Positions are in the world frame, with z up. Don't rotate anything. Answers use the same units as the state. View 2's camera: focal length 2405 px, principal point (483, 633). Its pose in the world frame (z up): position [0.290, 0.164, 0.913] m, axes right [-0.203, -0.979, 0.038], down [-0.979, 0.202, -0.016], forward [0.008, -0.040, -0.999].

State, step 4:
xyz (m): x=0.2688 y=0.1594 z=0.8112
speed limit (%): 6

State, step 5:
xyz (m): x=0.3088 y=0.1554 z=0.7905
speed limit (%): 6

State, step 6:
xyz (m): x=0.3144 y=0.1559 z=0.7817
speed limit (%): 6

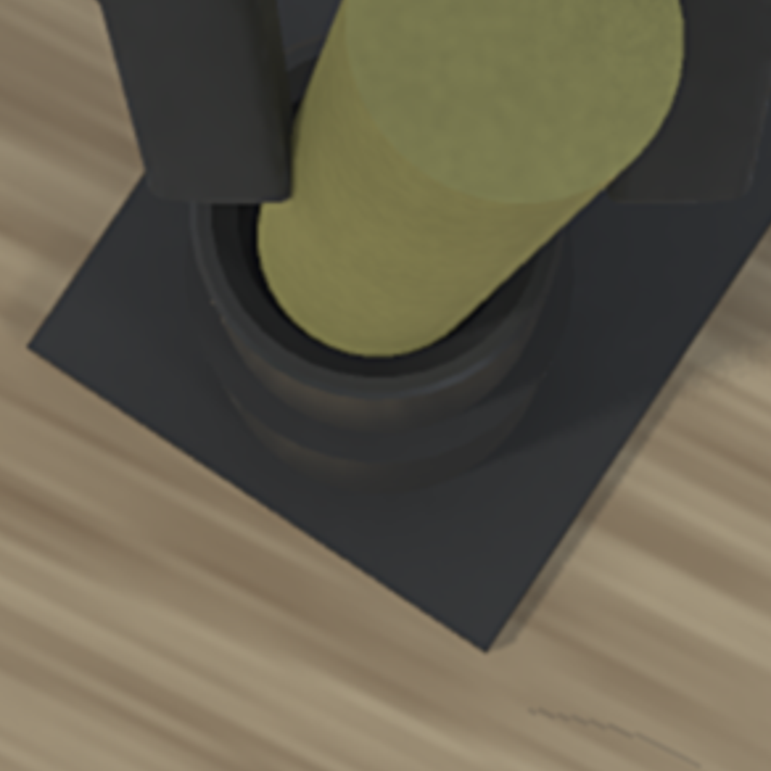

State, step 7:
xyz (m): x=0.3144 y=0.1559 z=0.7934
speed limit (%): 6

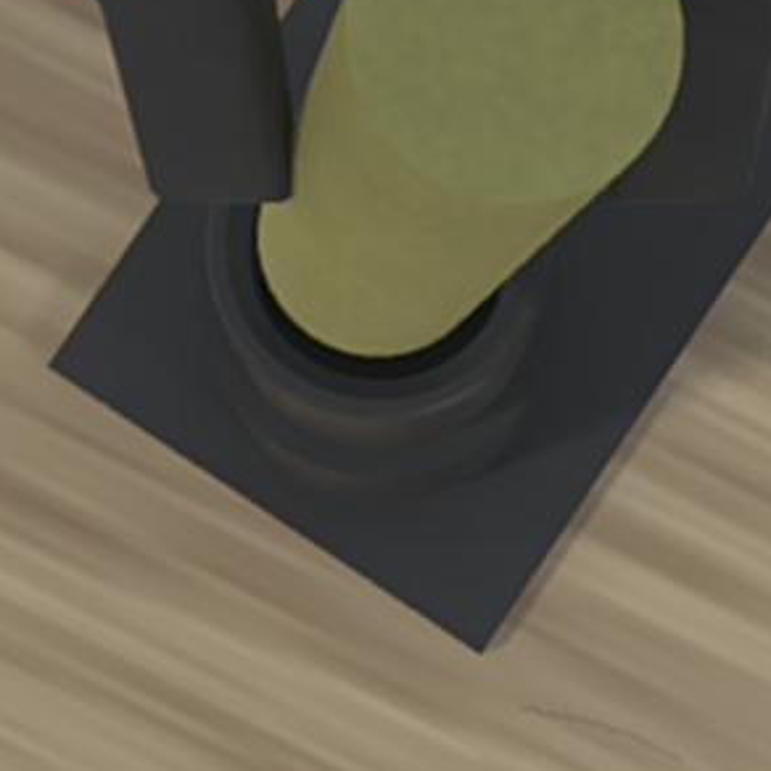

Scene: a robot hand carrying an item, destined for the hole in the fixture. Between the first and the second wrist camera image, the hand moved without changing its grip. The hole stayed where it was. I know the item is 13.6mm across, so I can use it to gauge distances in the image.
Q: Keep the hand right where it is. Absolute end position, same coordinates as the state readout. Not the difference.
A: x=0.3144 y=0.1559 z=0.7934
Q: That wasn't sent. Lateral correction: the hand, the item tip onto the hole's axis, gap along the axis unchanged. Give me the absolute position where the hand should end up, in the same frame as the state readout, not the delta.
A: x=0.3161 y=0.1554 z=0.7934
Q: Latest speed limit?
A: 6%
